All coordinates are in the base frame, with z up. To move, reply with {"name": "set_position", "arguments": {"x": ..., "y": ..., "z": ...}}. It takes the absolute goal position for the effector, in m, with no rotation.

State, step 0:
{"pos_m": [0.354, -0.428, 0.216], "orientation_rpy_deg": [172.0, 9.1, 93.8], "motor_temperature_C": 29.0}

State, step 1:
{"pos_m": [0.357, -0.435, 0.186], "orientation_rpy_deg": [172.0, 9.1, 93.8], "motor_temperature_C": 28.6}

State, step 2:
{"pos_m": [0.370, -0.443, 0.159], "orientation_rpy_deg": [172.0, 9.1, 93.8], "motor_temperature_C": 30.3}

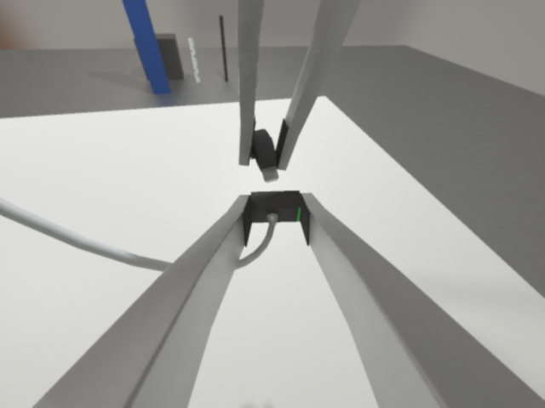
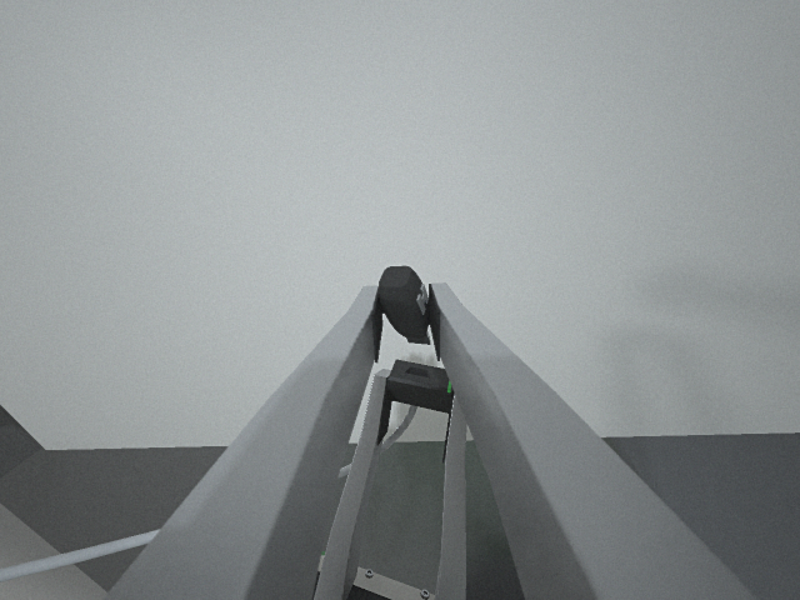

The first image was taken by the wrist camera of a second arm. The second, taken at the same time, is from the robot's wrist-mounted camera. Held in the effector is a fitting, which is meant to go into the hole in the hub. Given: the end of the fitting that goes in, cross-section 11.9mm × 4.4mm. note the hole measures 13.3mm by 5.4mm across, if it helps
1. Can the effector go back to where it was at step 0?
{"name": "set_position", "arguments": {"x": 0.354, "y": -0.428, "z": 0.216}}

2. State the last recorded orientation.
[172.0, 9.1, 93.8]

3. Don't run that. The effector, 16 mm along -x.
{"name": "set_position", "arguments": {"x": 0.354, "y": -0.443, "z": 0.159}}
